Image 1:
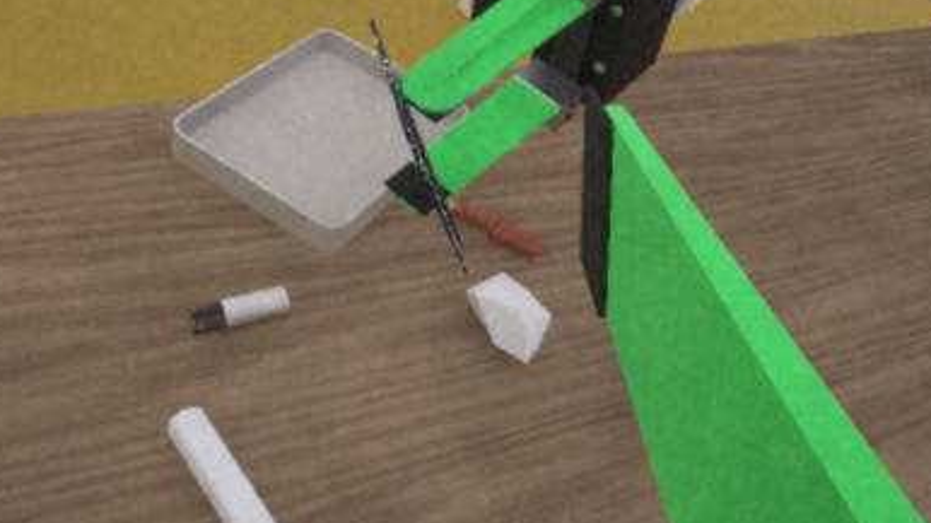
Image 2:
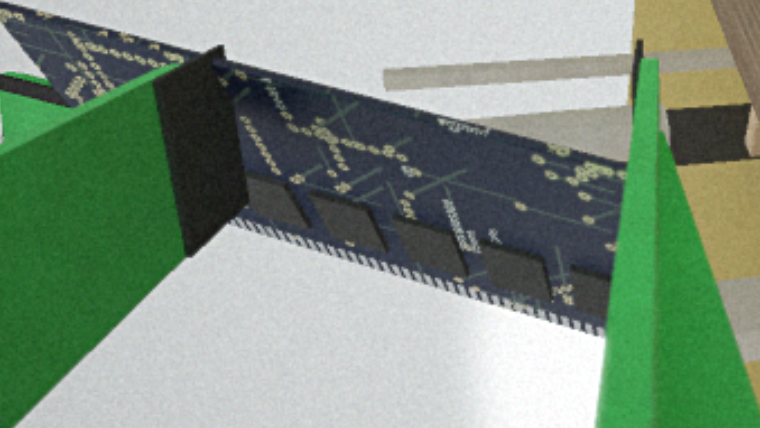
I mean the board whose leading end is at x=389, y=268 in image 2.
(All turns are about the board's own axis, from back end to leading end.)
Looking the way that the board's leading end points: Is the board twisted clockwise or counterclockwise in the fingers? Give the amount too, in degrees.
18.0° clockwise
